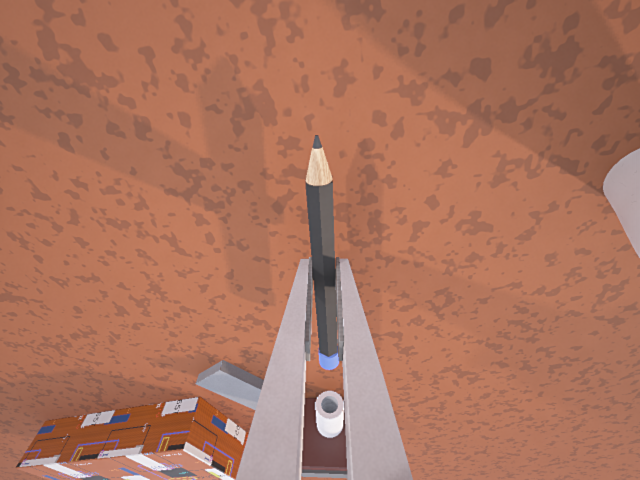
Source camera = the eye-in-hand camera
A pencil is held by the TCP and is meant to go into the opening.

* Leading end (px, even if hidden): [329, 361]
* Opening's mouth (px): [329, 404]
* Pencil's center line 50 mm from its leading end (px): [325, 291]
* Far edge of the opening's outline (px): [329, 395]
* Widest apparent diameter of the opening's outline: 17 px
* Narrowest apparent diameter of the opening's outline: 17 px
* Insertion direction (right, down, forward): [0.02, 0.76, 0.64]
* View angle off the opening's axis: 24°
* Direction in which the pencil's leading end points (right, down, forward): [0.04, 0.80, 0.60]
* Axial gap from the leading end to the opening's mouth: 52 mm
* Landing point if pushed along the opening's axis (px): [329, 407]
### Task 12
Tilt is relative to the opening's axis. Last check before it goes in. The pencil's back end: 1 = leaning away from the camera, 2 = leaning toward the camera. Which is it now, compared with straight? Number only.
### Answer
1
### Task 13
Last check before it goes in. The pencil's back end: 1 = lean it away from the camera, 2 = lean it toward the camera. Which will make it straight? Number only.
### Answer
2
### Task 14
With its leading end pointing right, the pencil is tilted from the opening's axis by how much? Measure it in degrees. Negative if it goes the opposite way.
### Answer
1
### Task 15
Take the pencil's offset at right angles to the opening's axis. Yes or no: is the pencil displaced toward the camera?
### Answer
Yes
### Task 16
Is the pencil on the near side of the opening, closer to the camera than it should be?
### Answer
Yes
